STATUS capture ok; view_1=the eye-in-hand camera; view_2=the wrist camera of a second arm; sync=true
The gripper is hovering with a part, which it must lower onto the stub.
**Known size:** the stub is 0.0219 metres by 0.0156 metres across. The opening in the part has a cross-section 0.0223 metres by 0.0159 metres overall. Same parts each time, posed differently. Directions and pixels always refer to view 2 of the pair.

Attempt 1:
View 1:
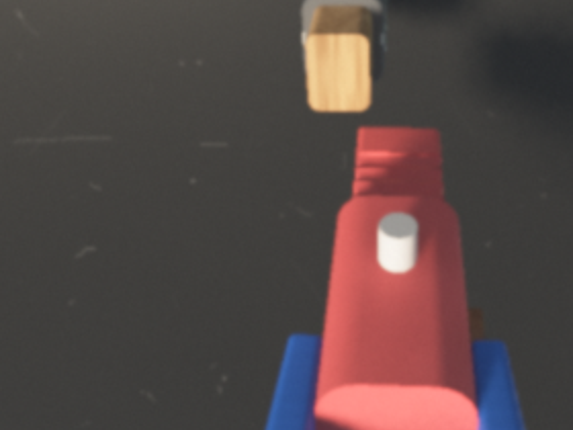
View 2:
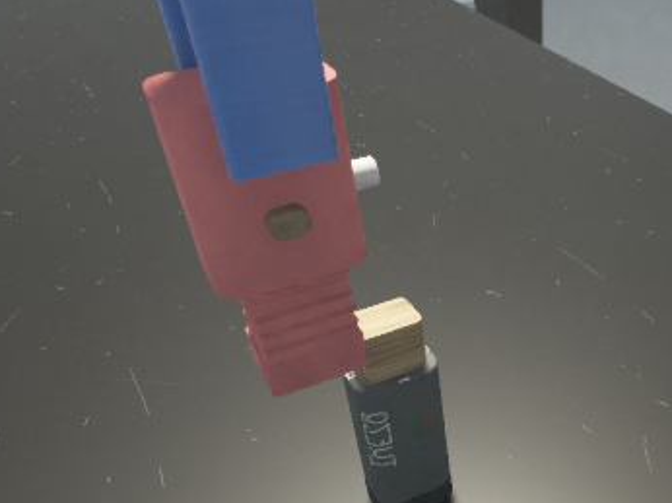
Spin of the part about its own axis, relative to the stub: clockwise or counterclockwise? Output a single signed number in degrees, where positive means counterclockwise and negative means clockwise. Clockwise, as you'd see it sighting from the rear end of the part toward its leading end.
-1

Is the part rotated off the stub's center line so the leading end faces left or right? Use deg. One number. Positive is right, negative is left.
0

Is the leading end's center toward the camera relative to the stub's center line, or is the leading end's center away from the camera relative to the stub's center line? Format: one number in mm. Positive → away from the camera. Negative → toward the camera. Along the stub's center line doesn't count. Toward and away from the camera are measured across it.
-21.5

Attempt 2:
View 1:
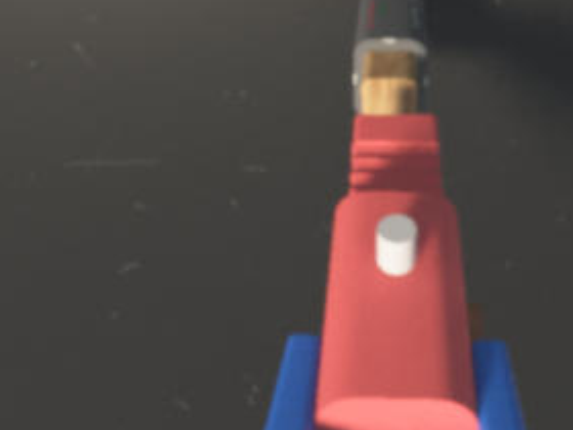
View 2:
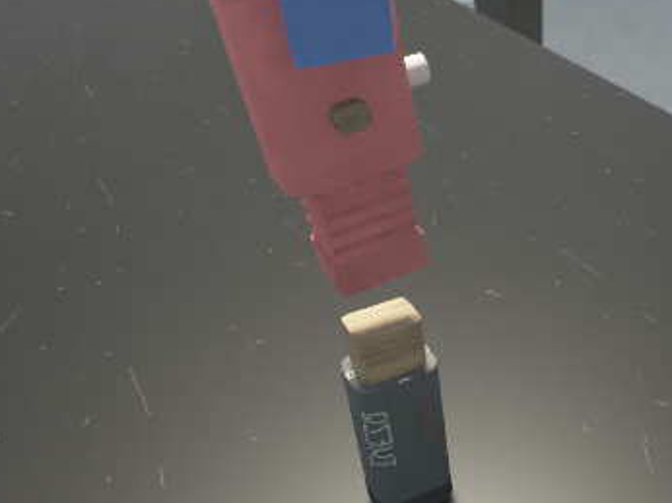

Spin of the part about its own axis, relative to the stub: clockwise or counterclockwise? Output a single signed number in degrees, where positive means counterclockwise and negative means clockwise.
0

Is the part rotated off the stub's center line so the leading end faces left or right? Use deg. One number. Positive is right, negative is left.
5

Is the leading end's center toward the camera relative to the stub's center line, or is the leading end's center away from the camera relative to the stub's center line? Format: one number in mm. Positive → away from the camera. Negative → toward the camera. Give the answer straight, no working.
-2.1

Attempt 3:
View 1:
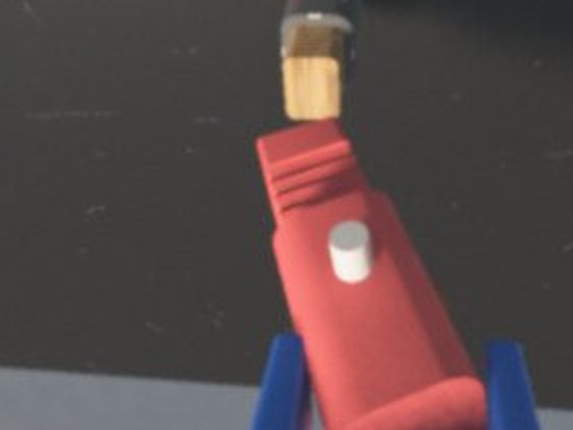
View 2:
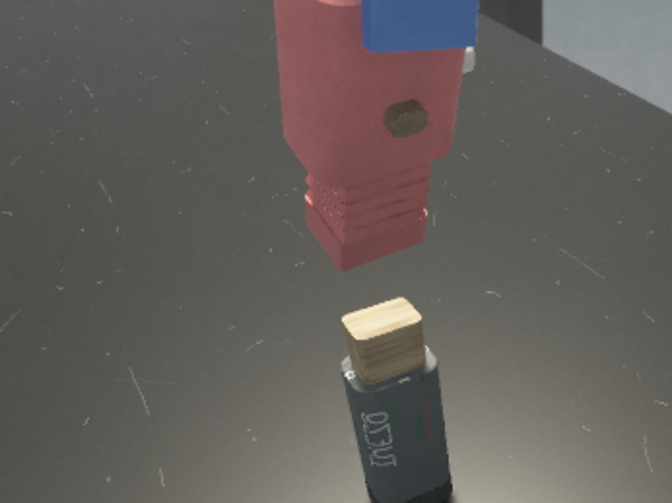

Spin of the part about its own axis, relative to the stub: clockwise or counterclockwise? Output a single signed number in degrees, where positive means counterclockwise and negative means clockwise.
7

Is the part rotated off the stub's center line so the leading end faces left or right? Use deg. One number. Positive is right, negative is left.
-8

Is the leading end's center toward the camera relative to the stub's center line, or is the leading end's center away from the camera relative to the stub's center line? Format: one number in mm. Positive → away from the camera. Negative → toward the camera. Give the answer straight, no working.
-2.0

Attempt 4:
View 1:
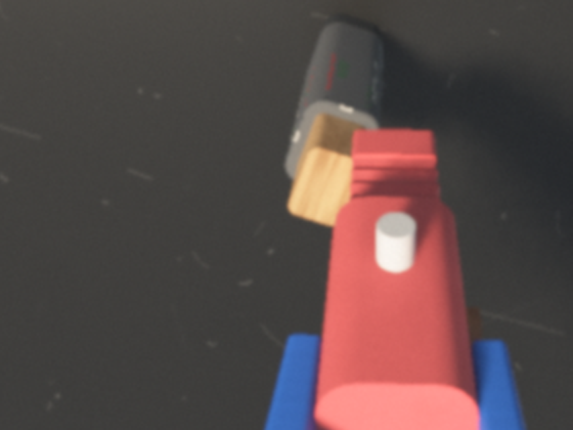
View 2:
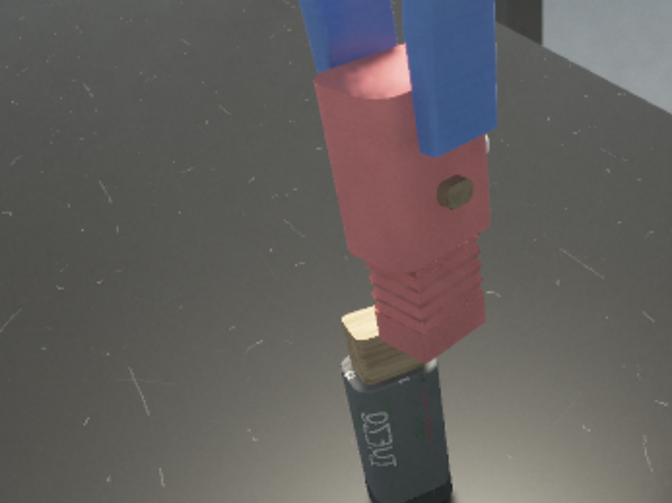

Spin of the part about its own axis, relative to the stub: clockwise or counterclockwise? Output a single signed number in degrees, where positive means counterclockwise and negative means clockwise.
20

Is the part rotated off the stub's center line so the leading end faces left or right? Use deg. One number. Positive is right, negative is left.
1

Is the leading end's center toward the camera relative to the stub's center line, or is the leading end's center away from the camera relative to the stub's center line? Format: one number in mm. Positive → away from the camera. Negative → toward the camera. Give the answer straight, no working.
-10.4

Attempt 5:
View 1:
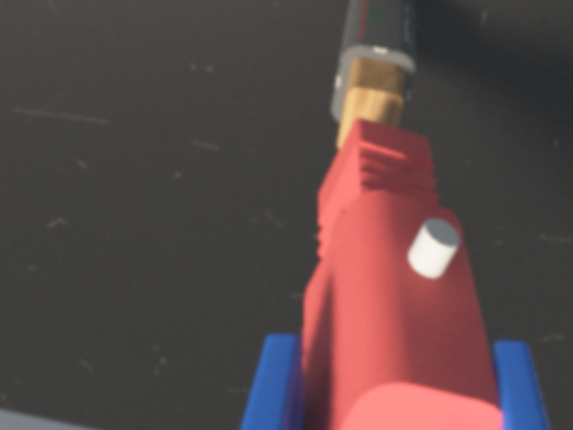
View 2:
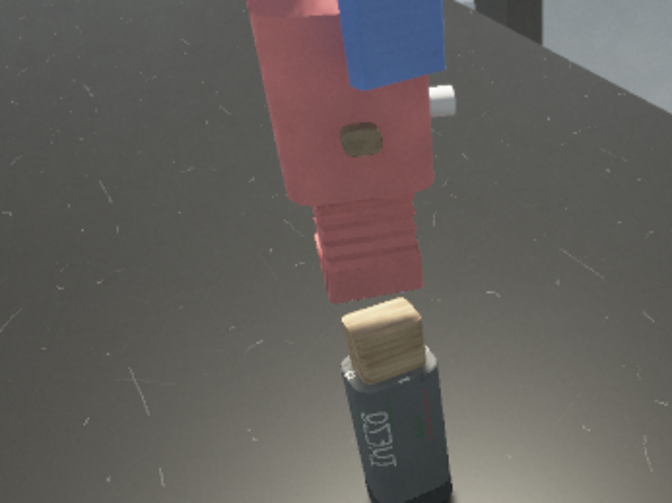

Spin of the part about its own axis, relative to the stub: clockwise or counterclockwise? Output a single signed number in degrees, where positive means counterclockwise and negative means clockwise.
-12

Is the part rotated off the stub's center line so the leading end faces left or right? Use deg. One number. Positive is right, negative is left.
-2

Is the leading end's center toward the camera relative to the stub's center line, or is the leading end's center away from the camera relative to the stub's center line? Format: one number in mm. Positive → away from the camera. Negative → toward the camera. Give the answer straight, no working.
-2.2

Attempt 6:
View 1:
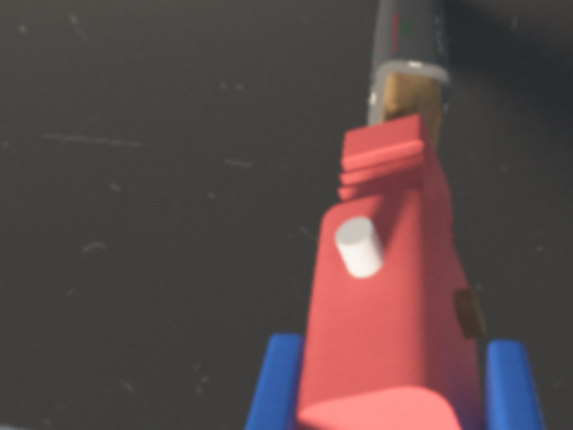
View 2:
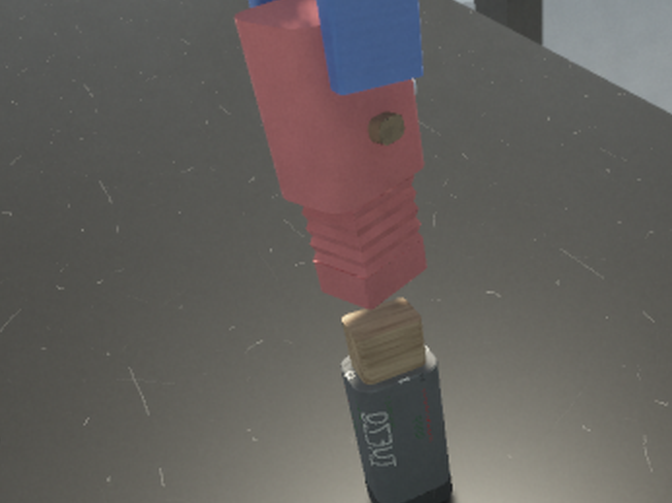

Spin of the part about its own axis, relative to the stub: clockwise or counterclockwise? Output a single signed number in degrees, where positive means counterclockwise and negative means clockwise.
26

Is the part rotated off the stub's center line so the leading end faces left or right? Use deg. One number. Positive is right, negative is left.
1

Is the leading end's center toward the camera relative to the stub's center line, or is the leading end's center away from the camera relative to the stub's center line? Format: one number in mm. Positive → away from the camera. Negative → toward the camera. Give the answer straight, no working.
3.2
